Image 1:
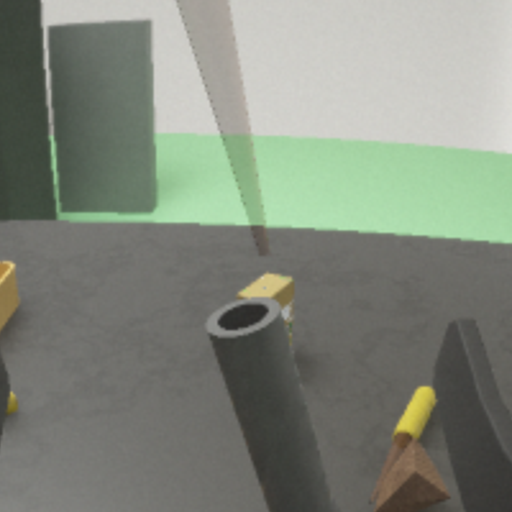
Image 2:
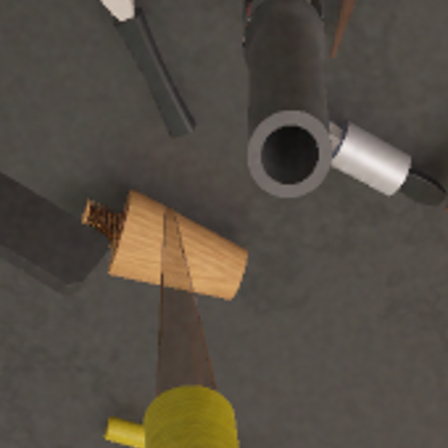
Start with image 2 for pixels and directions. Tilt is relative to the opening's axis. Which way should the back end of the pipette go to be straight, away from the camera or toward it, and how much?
Toward the camera, 4 degrees.
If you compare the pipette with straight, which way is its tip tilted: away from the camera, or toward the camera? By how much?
Toward the camera, 4 degrees
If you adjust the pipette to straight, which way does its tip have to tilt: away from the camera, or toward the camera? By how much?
Away from the camera, 4 degrees
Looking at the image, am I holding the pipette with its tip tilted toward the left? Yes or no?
Yes
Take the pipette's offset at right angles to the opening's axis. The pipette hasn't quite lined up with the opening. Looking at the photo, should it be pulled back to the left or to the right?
It should be pulled back to the right.
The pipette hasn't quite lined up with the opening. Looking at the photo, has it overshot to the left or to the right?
It has overshot to the left.
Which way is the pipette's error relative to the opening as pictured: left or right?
Left
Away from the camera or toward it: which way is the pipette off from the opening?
away
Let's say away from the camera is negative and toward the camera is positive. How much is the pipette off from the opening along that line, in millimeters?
-2.7 mm
